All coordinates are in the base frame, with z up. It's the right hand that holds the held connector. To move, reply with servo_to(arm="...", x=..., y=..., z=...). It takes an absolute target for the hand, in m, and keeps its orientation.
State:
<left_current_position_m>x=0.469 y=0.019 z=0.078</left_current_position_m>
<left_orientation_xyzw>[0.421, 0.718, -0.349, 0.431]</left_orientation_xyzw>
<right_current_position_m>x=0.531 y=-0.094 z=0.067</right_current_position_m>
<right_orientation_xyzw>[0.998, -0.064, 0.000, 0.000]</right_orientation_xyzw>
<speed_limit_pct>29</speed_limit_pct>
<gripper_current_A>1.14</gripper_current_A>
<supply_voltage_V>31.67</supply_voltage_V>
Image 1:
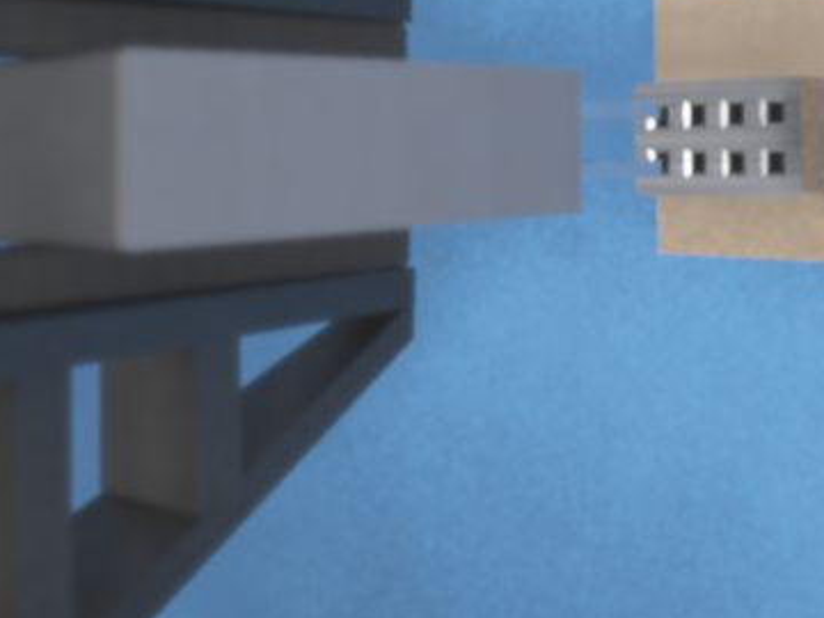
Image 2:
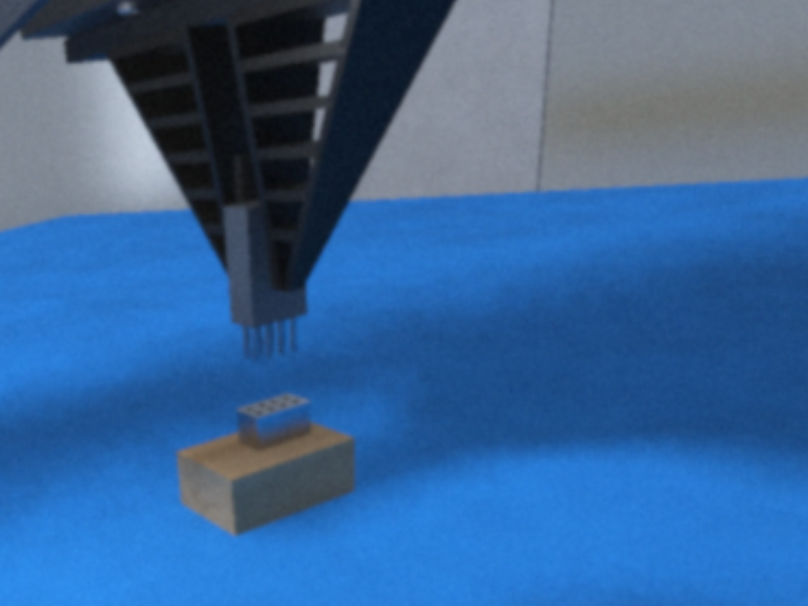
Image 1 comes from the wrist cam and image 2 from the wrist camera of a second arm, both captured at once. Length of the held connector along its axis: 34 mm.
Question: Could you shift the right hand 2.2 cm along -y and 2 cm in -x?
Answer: servo_to(arm="right", x=0.511, y=-0.116, z=0.067)
